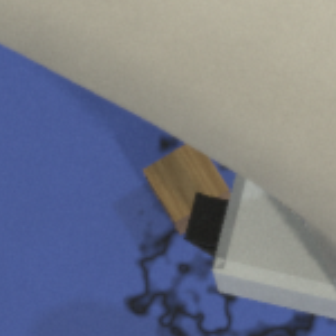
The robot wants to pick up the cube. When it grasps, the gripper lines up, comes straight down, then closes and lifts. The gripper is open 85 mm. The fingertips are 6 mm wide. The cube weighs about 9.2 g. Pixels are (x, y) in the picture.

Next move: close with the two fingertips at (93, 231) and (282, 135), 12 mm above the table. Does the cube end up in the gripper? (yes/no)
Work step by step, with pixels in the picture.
Way in: clear.
The fingers overlap it by 13 mm from their tips.
Width at the pads: 24 mm
Once gripped, the pads press on it head-on.
Weight: about 9.2 g
Center of mass: (188, 187), 2 mm horizontally from the middle of where it's gripped
The pads can hold that.
Answer: yes
